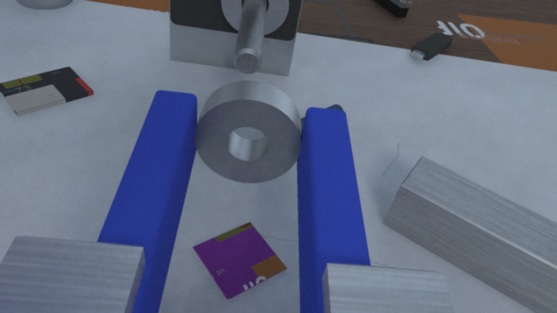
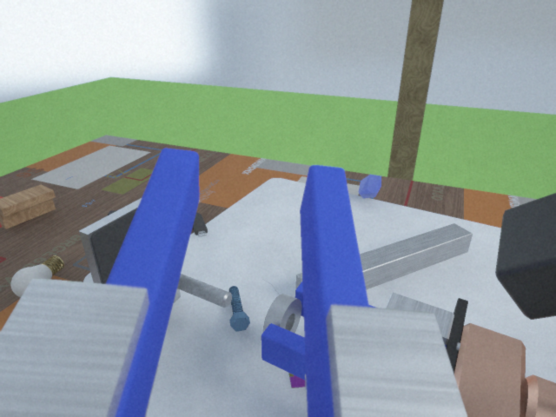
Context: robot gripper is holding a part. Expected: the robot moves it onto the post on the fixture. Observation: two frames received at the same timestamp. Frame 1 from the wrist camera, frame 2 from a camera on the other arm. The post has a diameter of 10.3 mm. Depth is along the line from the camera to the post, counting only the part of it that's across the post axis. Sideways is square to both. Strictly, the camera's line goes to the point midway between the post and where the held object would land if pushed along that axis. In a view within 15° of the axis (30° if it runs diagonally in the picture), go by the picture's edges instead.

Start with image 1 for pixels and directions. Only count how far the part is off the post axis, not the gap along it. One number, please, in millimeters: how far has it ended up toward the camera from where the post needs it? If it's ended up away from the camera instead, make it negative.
-2 mm
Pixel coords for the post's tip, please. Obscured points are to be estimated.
(247, 63)
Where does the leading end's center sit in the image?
(250, 123)
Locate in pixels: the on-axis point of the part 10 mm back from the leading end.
(247, 144)
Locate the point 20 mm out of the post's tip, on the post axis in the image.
(243, 93)
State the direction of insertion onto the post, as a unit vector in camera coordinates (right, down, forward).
[0.01, -0.65, 0.76]
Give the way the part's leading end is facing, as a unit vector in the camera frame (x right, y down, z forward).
[0.04, -0.64, 0.77]
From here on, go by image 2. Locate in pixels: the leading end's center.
(275, 317)
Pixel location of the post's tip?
(228, 300)
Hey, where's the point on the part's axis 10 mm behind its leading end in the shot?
(290, 323)
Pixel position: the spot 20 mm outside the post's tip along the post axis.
(254, 311)
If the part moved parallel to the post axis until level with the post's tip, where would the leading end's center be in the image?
(231, 299)
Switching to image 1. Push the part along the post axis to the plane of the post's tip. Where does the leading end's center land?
(256, 68)
